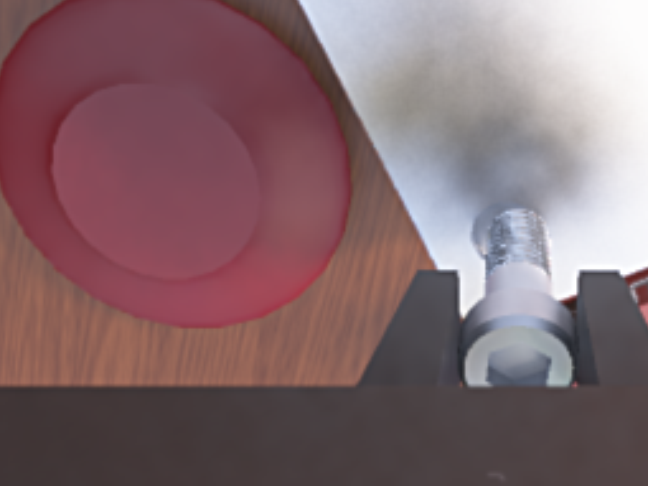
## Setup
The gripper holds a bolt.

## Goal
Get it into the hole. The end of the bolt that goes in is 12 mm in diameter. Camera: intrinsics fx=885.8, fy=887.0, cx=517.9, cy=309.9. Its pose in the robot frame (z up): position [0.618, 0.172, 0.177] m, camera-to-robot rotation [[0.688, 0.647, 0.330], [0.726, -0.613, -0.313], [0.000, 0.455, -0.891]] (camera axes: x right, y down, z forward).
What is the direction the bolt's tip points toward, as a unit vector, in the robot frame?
[-0.09, 0.09, -0.99]
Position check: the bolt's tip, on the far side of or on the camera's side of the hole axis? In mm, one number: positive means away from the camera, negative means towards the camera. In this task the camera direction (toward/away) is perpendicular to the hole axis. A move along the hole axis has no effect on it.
-0.3
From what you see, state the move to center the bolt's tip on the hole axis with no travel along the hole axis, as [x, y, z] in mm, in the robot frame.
[-1.3, -1.8, 0.0]
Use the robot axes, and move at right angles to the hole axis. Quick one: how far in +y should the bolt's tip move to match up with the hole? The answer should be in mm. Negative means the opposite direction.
-1.8
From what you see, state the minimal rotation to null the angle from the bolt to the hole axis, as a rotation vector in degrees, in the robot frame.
[-5, -5, 0]
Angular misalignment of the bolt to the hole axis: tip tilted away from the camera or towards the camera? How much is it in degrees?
7 deg towards
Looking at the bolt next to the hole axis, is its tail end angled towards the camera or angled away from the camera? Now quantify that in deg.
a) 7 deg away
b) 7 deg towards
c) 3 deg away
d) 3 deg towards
a
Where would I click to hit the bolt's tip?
[518, 236]
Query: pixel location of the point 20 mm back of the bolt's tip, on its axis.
[518, 294]
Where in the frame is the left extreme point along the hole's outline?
[471, 235]
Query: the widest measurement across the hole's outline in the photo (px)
71
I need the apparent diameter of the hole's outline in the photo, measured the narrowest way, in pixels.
66
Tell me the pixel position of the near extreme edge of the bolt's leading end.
[519, 208]
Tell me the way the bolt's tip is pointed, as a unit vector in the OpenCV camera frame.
[0.00, -0.56, 0.83]
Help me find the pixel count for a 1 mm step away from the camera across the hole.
4.9
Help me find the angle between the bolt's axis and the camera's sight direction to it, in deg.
29
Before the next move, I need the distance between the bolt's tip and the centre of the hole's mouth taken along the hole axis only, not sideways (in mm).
0.8
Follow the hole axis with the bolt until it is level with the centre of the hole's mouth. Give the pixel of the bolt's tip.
[518, 234]
